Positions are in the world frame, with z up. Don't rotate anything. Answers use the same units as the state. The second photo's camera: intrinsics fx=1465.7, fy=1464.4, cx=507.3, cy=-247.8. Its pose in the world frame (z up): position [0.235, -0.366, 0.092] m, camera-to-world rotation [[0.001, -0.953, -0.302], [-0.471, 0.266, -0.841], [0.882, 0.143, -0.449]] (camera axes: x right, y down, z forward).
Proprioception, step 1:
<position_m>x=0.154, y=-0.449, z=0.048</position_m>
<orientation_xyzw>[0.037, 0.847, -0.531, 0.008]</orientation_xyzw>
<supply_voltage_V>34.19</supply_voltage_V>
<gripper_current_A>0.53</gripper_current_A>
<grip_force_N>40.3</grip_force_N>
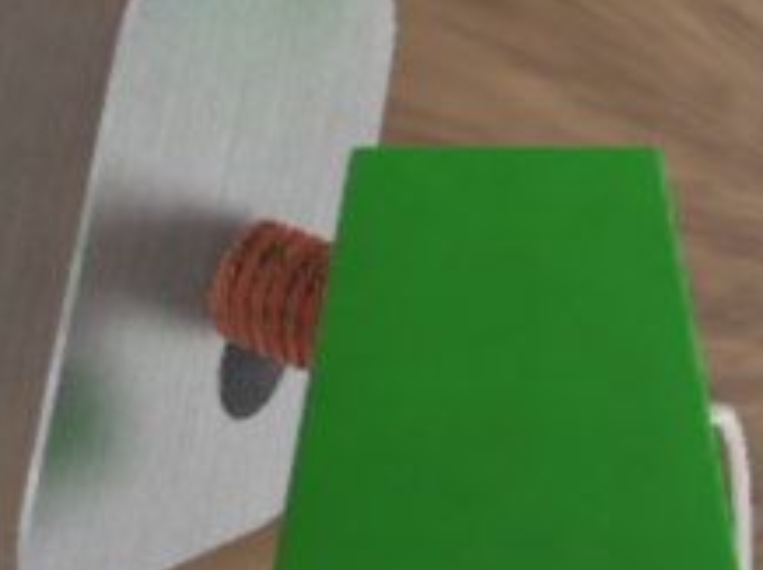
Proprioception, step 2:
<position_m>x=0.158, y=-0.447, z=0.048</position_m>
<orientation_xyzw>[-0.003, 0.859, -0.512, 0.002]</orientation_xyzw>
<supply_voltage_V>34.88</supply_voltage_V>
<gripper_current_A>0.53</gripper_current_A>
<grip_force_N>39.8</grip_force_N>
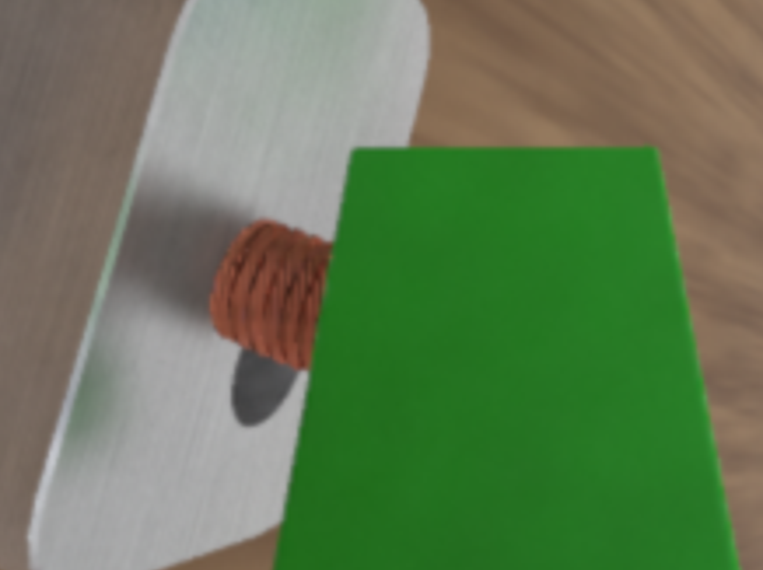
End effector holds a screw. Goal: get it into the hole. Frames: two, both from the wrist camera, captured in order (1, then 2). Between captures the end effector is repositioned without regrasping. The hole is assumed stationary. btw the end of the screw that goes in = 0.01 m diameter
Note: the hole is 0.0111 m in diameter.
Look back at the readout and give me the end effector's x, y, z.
x=0.158, y=-0.447, z=0.048
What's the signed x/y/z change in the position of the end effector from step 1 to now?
x=0.004, y=0.002, z=0.000
